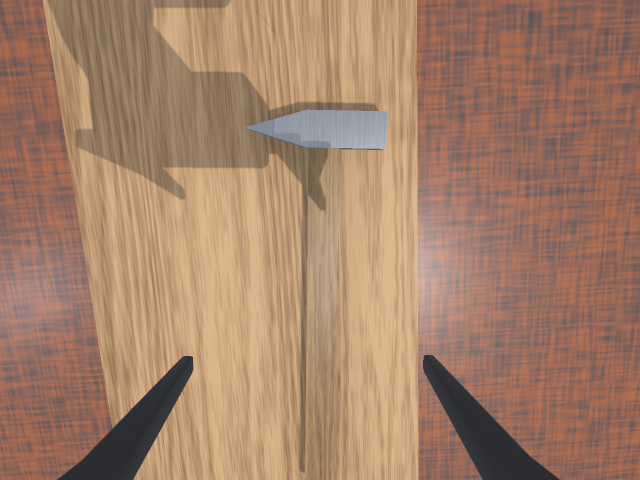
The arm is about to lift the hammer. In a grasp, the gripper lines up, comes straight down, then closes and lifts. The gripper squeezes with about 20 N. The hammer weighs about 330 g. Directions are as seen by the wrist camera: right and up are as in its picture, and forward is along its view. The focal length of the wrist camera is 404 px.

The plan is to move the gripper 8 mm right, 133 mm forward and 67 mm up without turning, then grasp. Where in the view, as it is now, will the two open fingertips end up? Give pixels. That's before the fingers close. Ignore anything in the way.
[267, 203] and [385, 204]

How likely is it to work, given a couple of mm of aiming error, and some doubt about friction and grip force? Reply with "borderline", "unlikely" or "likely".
likely

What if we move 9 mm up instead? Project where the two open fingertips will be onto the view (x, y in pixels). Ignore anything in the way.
[193, 338] and [423, 337]

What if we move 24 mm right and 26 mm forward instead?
[271, 343] and [464, 343]
